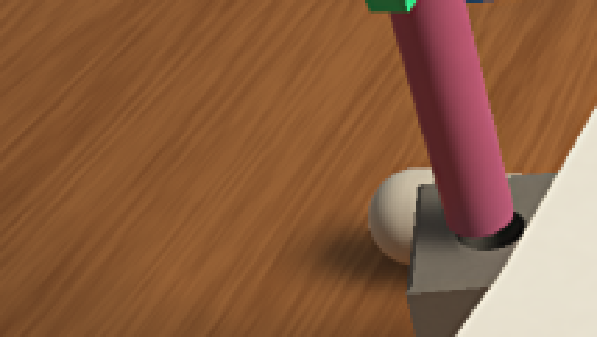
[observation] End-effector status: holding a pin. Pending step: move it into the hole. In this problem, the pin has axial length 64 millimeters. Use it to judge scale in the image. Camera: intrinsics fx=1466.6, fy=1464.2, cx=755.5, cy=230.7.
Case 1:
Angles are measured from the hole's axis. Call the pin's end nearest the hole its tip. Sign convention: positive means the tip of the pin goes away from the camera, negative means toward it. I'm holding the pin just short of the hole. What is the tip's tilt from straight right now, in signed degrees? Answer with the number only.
4

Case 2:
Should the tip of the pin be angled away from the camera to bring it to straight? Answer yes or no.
no

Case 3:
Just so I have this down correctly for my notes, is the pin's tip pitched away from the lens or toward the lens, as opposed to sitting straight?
Away

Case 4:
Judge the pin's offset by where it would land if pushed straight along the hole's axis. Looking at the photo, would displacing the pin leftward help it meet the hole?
No

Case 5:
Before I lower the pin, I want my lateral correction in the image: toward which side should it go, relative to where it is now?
The right.

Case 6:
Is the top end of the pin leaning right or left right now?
Left

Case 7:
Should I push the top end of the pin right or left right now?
Right
